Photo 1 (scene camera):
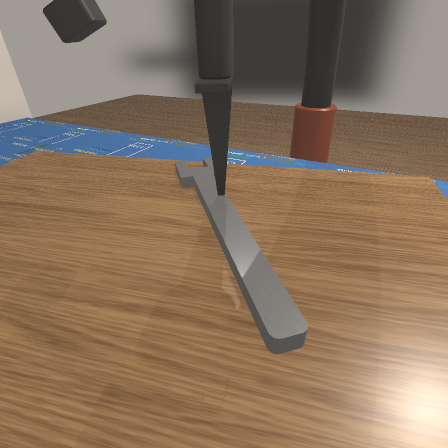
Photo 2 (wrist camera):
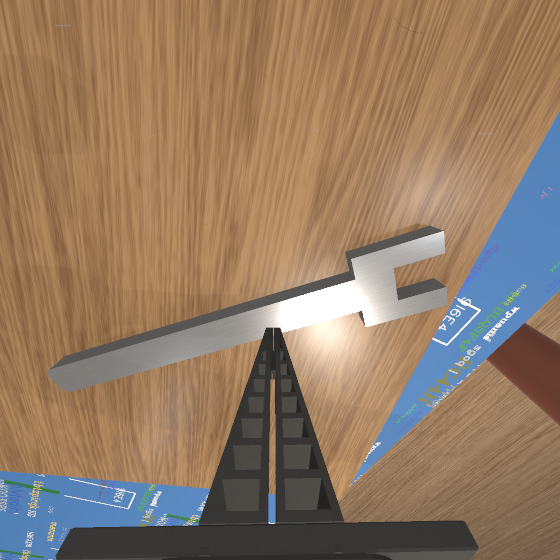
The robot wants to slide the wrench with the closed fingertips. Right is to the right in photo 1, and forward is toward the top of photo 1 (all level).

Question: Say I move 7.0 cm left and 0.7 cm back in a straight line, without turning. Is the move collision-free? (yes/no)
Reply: yes
